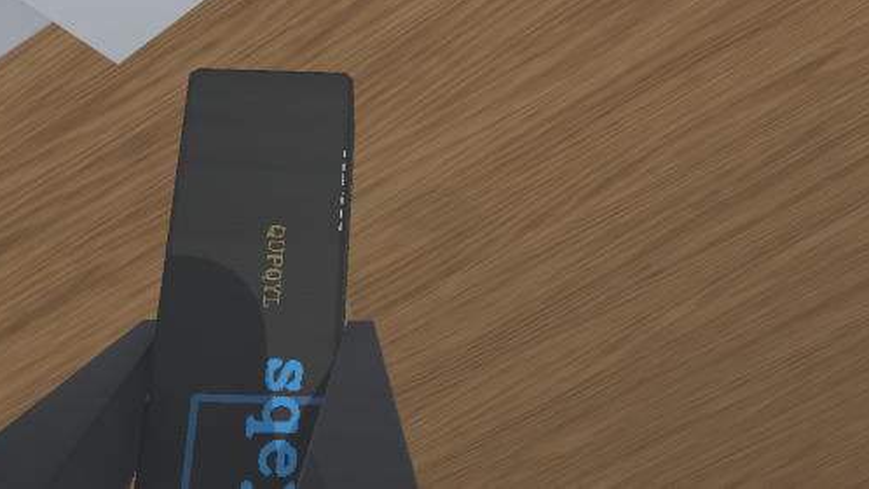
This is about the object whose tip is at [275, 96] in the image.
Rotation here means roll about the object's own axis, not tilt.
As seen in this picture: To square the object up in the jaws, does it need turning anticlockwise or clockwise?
anticlockwise
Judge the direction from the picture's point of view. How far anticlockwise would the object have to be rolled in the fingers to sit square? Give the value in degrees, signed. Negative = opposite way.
5
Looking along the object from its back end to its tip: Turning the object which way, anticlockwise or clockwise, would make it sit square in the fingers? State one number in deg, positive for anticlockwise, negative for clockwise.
5
